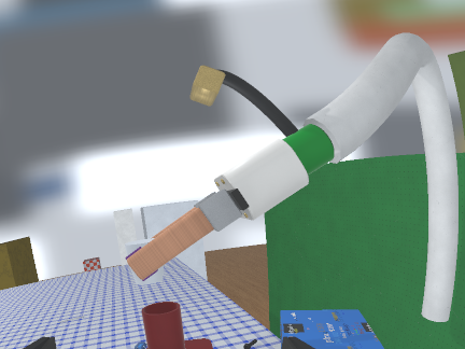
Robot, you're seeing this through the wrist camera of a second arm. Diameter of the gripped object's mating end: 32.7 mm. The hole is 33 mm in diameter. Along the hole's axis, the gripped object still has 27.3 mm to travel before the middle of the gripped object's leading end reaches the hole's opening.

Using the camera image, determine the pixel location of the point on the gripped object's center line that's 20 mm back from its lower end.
(146, 259)
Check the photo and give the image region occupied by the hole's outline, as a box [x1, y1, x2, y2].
[143, 302, 177, 314]
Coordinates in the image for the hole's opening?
(160, 307)
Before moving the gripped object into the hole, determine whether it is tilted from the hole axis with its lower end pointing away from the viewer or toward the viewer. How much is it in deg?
0 degrees
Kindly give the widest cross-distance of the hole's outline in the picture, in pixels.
35 px
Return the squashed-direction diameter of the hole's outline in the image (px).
11 px
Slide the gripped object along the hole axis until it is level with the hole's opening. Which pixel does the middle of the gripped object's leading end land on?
(153, 308)
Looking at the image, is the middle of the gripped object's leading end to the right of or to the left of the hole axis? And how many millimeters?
Left, 6.5 mm
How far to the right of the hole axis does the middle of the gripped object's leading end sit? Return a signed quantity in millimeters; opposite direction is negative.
-6.5
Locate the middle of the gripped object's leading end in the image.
(149, 280)
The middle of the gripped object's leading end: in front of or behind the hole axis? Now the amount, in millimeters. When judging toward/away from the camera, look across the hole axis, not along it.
Hard to tell from this view: somewhere between 2.0 mm in front and 12.0 mm behind. A closer look or another angle would help.
